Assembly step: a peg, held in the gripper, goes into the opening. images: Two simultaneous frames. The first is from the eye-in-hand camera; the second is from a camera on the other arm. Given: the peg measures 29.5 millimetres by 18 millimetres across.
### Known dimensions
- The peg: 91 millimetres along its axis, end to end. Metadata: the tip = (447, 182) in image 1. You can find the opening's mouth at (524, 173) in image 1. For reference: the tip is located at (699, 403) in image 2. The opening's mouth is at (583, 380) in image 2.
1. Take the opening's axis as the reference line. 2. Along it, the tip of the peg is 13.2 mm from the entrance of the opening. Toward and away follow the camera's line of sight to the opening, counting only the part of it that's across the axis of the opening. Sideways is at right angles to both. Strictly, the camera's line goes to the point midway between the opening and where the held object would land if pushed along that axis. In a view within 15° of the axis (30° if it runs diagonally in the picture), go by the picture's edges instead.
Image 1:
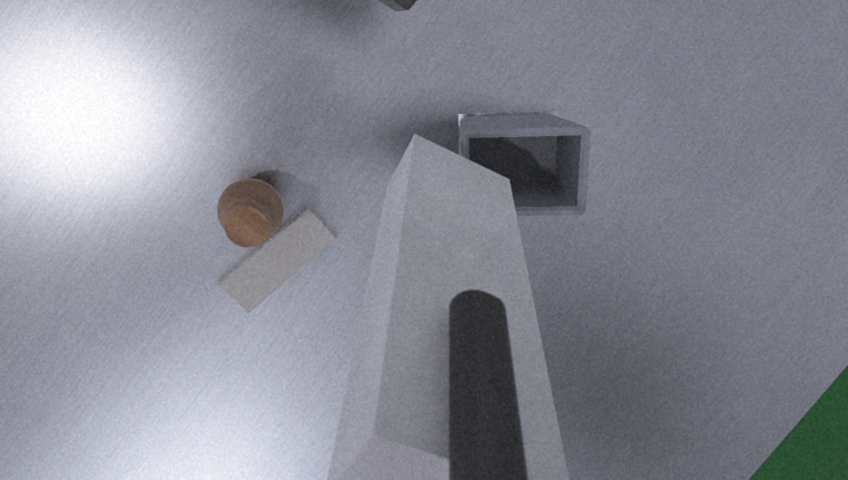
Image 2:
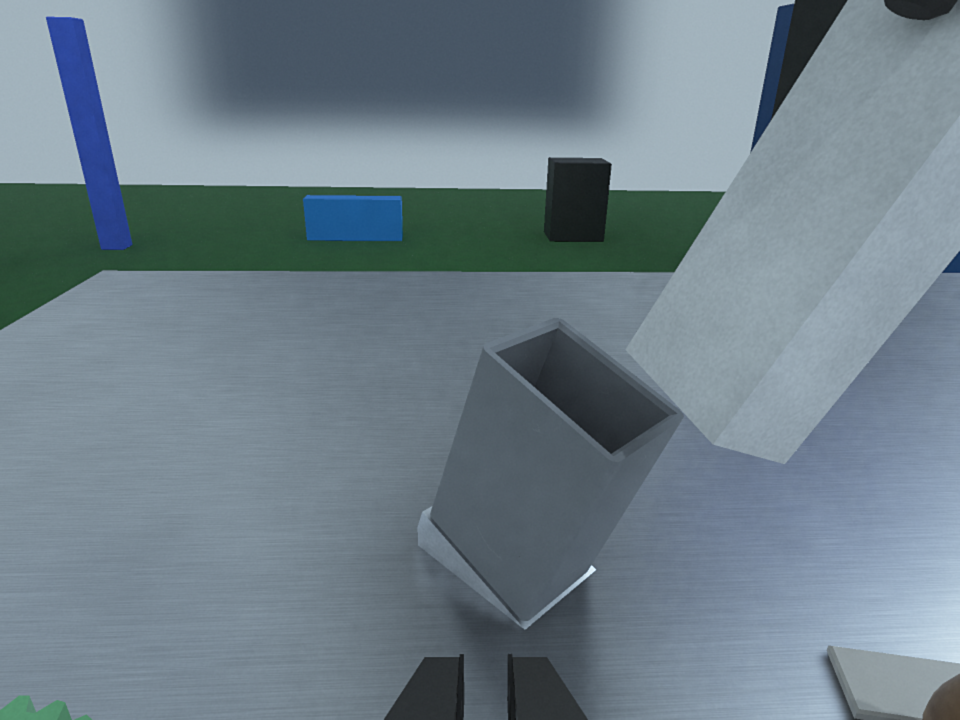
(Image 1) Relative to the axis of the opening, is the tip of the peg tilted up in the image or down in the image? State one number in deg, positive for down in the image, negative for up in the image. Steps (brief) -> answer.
Tip at (447, 182)
50 mm back along its center line: (446, 301)
If it were straight, that would be at (441, 232)
The difference has a component of 72.4 px down in the image
At about 4.77 px/mm, that's 72.4 / 4.77 = 15.2 mm
Its rear end leans asin(15.2 / 50) = 18° that way, so its tip points up in the image
So: -18

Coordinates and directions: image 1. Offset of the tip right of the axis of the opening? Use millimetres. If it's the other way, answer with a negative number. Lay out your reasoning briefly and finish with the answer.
Tip at (447, 182), opening at (524, 173)
Gap along the axis ≈ 13.2 mm
Pushed straight in, it lands at (448, 174)
Its miss has a component of 75.5 px left
Scale that way ≈ 3.29 px/mm
Offset = 75.5 / 3.29 = 22.9 mm
So: -22.9

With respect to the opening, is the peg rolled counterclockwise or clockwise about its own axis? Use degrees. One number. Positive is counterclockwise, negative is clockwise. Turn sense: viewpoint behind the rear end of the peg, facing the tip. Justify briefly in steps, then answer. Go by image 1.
Across its tip, its midline runs from (400, 160) to (492, 203)
Matched to the opening, that would run from (395, 184) to (500, 181)
So it's rolled about 29° clockwise
So: -29

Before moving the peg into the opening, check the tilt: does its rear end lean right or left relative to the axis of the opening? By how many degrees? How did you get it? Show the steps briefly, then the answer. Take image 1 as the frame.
Tip at (447, 182)
50 mm back along its center line: (446, 301)
If it were straight, that would be at (441, 232)
The difference has a component of 6.3 px right
At about 5.08 px/mm, that's 6.3 / 5.08 = 1.2 mm
Its rear end leans asin(1.2 / 50) = 1° that way, so its tip points left
So: 1 deg right
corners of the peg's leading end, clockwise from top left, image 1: (414, 133), (509, 179), (476, 226), (387, 186)
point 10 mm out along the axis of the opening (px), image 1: (528, 179)
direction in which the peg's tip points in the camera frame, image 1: [0.04, -0.57, 0.82]
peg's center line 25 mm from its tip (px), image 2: (783, 285)
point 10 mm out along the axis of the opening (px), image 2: (599, 344)
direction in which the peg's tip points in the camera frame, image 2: [-0.44, 0.82, 0.37]
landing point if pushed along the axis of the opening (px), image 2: (669, 451)

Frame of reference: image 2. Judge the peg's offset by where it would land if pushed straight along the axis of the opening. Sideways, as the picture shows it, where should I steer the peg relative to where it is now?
Further left

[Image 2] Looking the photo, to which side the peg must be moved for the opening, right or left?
Left
